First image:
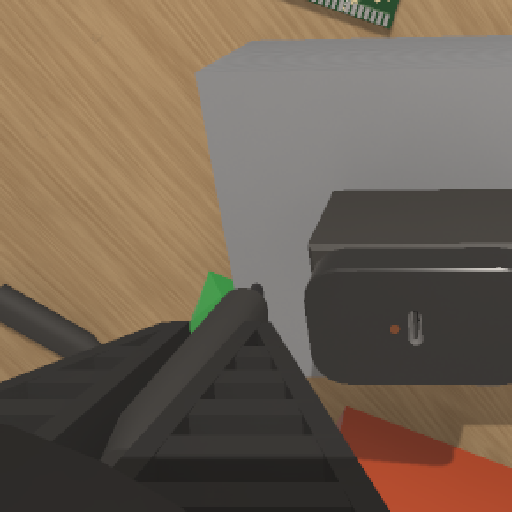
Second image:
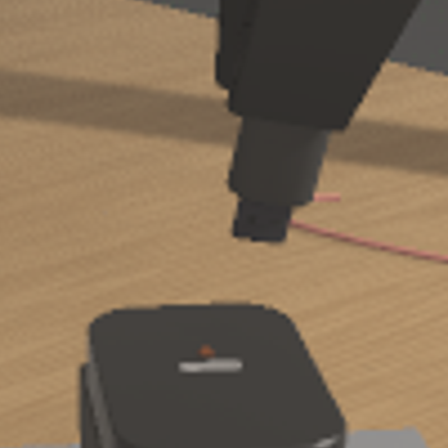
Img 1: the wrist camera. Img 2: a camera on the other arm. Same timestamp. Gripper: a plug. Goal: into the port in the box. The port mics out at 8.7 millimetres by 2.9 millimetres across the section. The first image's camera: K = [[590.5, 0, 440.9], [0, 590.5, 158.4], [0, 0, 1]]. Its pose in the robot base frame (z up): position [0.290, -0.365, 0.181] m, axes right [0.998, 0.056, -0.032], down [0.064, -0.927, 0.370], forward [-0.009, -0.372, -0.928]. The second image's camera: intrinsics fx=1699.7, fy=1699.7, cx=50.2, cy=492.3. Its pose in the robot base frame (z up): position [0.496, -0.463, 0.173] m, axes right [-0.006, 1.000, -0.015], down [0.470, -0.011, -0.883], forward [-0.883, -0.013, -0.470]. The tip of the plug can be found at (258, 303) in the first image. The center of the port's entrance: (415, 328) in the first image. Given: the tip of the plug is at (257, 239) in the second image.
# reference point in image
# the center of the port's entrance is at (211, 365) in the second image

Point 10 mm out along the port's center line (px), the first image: (411, 361)
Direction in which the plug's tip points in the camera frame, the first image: [0.00, -0.18, 0.98]
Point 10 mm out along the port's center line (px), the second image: (213, 296)
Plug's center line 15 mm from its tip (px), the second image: (281, 142)
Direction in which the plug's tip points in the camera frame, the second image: [-0.18, 0.86, 0.48]
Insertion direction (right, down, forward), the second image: [0.02, 0.88, 0.47]
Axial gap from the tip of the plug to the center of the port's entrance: 7 mm
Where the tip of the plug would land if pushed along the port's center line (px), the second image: (255, 284)
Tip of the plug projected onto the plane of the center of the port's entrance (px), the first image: (269, 282)
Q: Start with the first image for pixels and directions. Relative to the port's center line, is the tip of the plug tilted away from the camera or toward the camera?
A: Away
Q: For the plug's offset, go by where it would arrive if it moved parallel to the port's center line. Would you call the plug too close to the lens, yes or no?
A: Yes
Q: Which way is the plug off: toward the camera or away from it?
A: Toward the camera, 1 mm.
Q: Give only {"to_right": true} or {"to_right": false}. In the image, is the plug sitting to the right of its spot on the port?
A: {"to_right": false}
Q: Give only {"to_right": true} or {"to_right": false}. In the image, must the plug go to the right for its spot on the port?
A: {"to_right": true}
